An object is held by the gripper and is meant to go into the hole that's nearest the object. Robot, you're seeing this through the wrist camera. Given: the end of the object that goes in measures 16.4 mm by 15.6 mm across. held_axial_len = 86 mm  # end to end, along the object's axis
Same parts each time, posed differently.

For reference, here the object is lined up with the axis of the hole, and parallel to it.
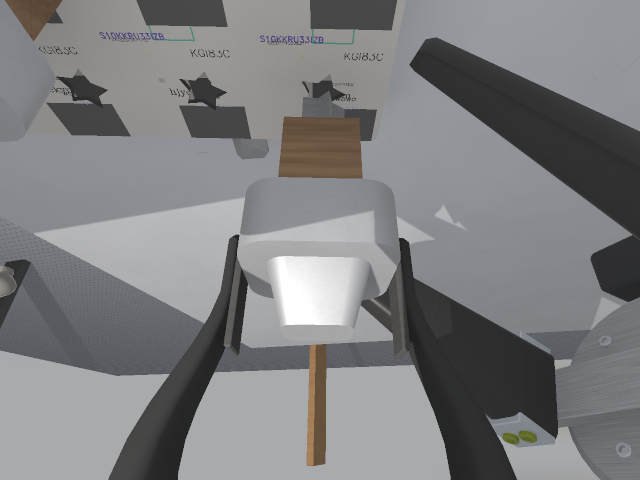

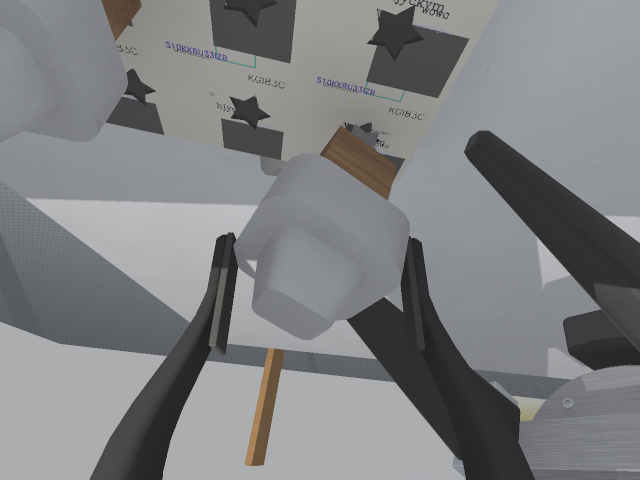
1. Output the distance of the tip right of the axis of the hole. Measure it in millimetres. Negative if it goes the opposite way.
+1.5
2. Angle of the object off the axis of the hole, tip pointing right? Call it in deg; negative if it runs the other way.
+9.1
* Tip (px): [362, 142]
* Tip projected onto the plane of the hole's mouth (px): [363, 135]

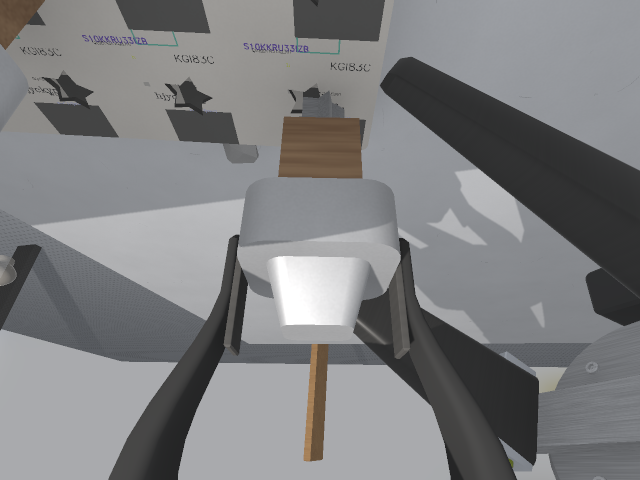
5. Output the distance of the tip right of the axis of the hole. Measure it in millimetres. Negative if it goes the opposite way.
+4.9
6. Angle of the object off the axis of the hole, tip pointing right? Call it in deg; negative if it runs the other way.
-2.6
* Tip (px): [321, 107]
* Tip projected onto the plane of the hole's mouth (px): [322, 104]

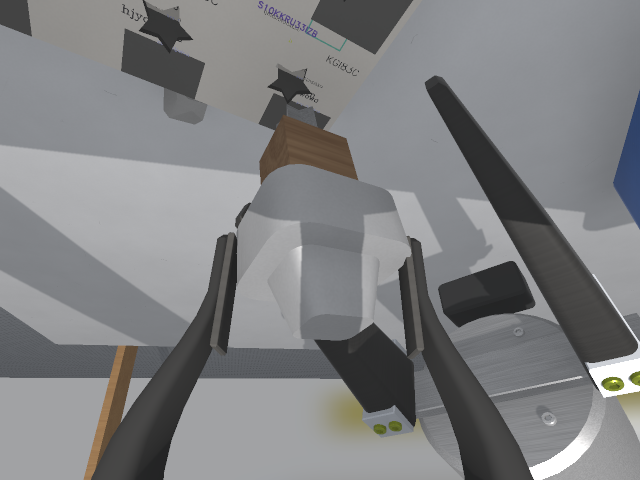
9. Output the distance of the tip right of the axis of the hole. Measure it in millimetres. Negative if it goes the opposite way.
+2.7
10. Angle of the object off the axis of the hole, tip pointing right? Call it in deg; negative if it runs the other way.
-6.0
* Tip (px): [297, 120]
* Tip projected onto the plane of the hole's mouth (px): [297, 99]

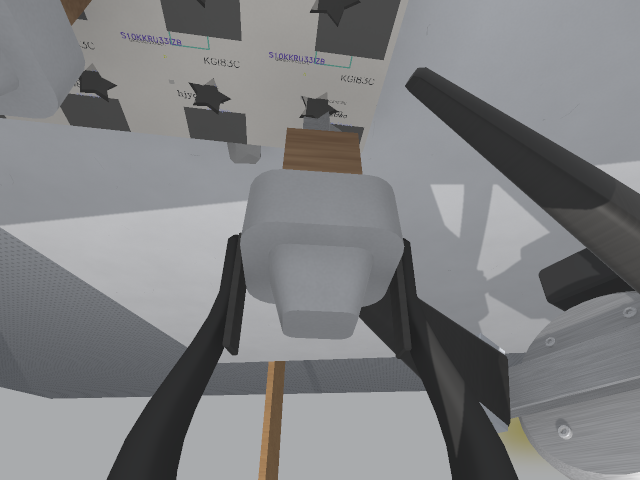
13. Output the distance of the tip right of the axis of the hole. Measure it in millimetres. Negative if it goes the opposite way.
+1.3
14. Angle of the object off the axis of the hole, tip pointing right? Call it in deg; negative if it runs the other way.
-0.3
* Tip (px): [320, 128]
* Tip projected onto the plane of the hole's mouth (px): [320, 102]

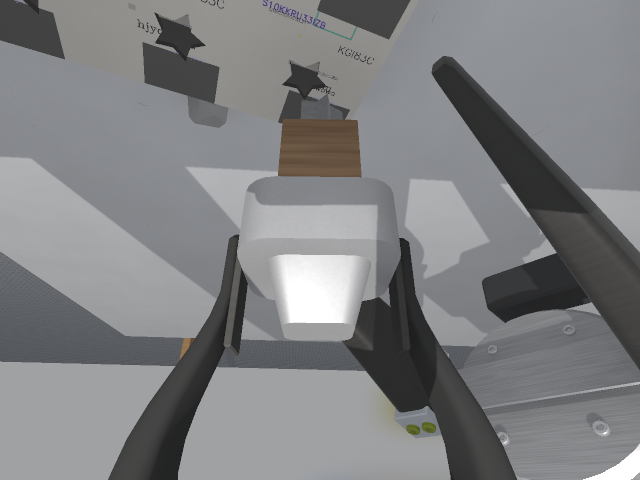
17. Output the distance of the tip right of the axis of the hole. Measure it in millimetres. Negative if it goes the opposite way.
+6.4
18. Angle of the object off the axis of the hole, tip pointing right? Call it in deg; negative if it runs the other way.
-0.3
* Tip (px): [320, 111]
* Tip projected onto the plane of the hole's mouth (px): [320, 91]

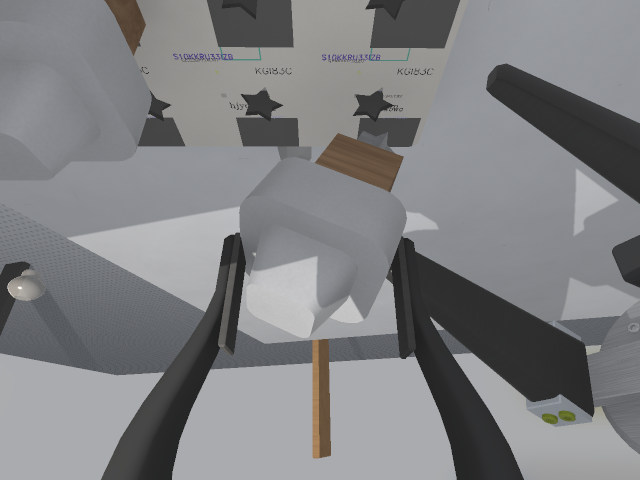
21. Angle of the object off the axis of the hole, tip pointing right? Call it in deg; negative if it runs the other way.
+19.2
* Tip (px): [376, 146]
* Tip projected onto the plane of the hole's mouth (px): [372, 114]
